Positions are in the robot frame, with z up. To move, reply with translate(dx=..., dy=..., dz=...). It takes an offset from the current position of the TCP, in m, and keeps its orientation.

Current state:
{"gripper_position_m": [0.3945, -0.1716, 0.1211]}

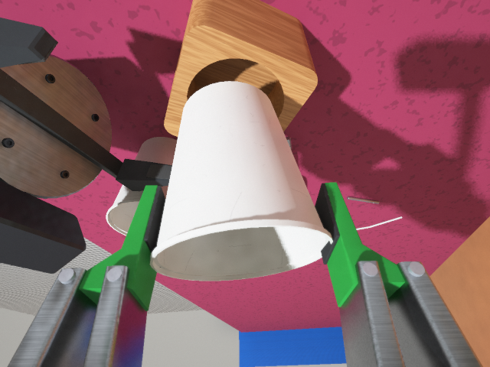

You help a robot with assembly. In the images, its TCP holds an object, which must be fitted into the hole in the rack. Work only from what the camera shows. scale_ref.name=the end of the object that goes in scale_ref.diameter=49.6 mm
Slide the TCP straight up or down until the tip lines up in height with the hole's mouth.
translate(dx=0.0000, dy=0.0000, dz=-0.0123)
